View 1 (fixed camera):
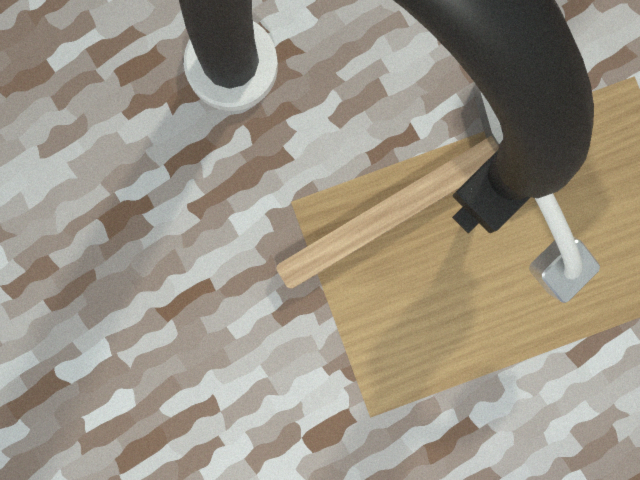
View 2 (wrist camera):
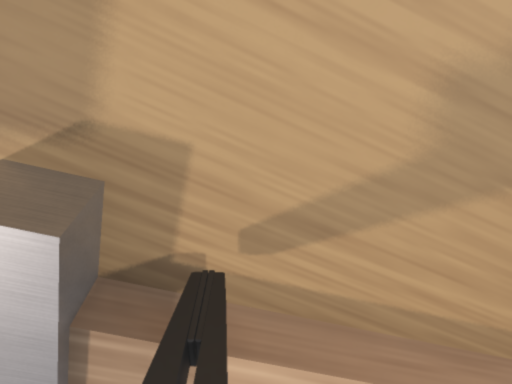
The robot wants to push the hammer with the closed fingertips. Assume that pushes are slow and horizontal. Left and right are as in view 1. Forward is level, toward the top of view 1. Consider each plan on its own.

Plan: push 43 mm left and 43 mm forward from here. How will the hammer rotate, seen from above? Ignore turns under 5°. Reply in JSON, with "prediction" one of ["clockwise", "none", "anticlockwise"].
{"prediction": "clockwise"}

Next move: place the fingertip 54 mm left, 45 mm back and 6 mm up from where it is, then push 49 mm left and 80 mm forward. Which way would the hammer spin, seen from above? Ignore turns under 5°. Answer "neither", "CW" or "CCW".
CW

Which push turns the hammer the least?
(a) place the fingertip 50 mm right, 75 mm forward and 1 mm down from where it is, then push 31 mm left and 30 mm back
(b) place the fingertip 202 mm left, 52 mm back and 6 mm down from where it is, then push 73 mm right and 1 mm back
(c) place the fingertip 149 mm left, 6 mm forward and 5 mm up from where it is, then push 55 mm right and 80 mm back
(a)

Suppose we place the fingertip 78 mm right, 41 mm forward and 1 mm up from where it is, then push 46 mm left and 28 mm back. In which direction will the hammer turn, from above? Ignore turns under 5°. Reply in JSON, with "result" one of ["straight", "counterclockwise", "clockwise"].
{"result": "clockwise"}

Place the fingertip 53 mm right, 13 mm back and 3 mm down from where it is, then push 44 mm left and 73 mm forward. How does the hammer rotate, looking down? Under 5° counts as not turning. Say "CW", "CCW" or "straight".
CCW

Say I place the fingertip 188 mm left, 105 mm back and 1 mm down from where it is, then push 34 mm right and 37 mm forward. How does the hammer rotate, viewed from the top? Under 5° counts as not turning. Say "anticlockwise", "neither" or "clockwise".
neither

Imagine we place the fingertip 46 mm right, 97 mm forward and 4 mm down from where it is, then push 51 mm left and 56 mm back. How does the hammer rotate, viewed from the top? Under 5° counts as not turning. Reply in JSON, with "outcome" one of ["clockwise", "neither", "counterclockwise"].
{"outcome": "counterclockwise"}

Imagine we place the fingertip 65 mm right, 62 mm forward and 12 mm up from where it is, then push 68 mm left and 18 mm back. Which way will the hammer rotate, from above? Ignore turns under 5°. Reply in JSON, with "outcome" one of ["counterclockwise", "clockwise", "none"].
{"outcome": "counterclockwise"}

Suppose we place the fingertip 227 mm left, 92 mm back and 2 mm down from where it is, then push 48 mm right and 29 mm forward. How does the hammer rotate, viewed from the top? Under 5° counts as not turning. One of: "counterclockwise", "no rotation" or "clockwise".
no rotation

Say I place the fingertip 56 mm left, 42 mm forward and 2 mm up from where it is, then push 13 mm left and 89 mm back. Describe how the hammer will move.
It slides, and turns counterclockwise by about 25° (seen from above).
